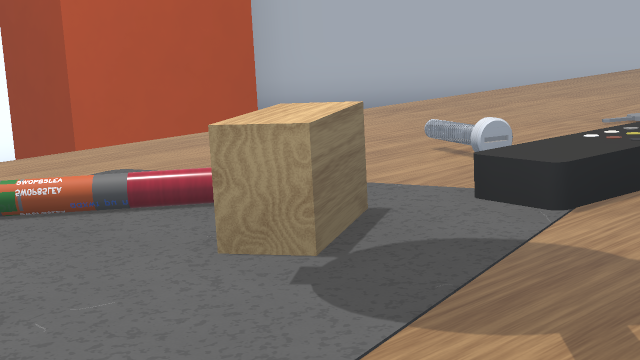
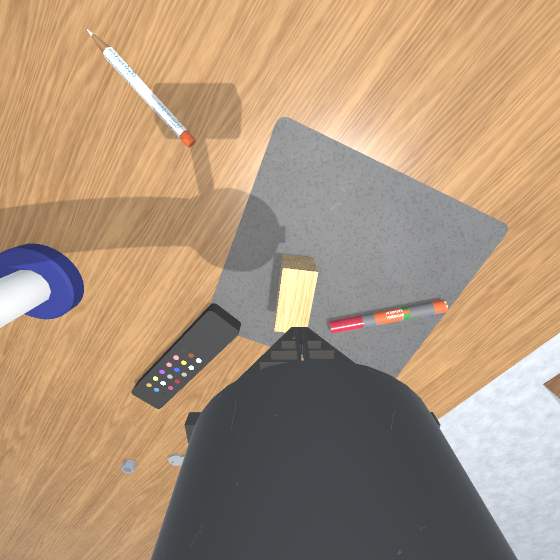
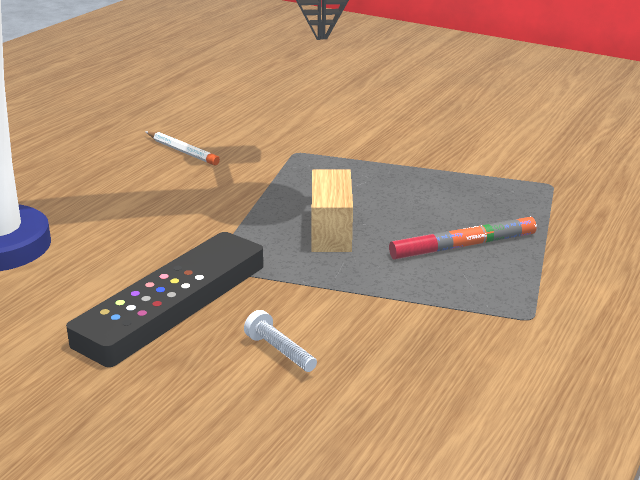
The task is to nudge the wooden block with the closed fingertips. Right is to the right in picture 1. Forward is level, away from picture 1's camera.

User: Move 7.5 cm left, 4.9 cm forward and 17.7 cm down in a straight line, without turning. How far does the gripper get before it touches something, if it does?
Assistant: About 18.9 cm
